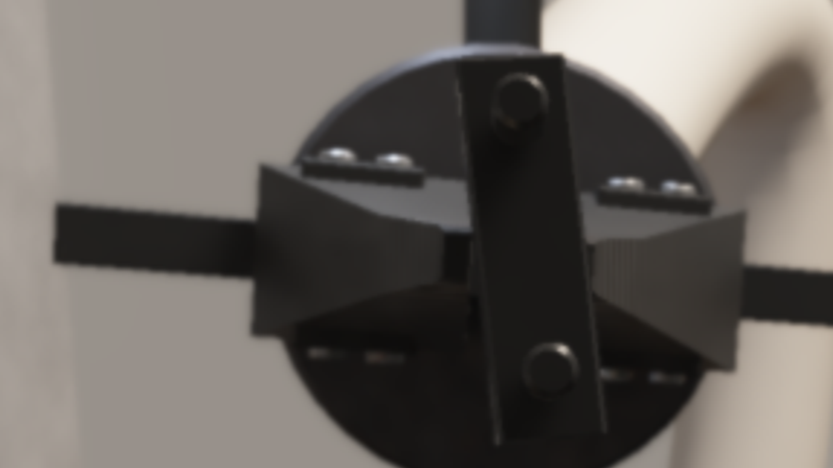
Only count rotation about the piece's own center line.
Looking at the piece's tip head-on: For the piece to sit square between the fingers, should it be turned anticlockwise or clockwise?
clockwise
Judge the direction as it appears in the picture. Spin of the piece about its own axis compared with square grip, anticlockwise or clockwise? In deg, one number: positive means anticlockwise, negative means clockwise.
+9.6
